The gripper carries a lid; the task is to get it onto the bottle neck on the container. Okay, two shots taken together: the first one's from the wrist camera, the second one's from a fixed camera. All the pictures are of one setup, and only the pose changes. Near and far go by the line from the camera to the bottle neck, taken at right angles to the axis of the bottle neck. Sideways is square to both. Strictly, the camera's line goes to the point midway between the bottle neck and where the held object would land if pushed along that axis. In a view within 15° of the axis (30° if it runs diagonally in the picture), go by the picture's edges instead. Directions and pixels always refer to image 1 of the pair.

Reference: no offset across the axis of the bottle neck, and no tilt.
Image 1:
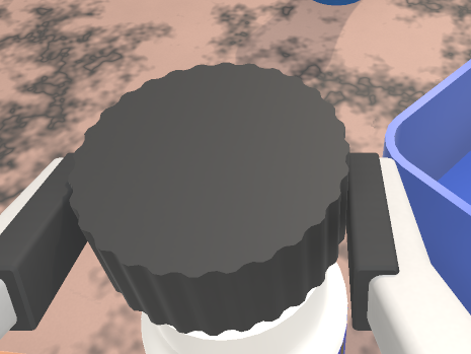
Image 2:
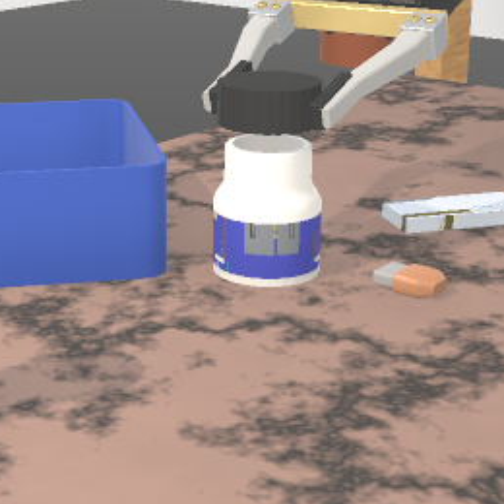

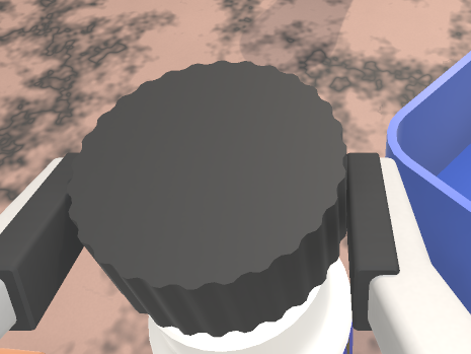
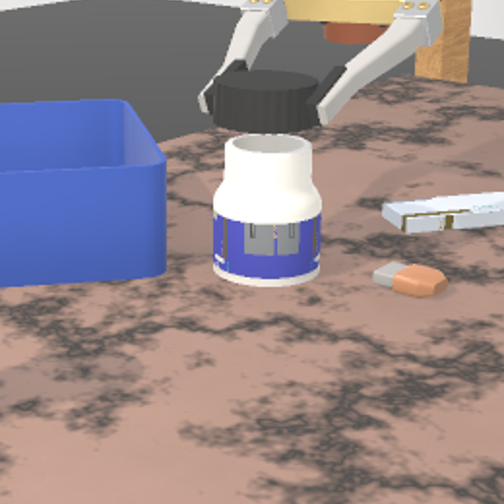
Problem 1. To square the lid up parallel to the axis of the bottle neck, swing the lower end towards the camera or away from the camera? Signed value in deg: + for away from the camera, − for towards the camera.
-1
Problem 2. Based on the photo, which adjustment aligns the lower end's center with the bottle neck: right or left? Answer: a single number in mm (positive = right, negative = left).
-1.6
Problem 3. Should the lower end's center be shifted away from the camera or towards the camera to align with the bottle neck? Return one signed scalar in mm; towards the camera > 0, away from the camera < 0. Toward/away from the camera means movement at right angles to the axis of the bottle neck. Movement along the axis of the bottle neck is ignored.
1.9

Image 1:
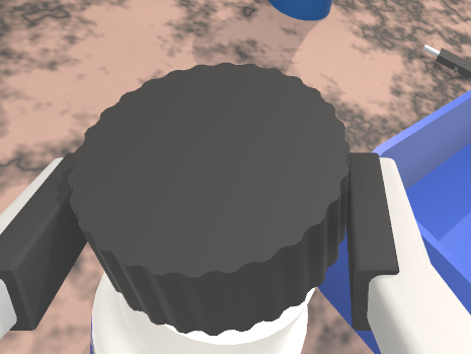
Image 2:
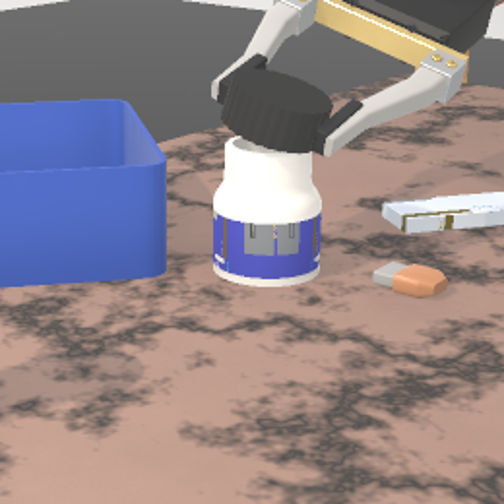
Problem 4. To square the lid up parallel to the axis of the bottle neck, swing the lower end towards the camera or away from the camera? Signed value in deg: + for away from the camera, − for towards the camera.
-4
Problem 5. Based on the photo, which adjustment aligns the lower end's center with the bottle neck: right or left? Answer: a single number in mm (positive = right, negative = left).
2.0
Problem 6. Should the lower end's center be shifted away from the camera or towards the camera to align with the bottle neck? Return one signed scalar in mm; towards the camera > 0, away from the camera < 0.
1.4
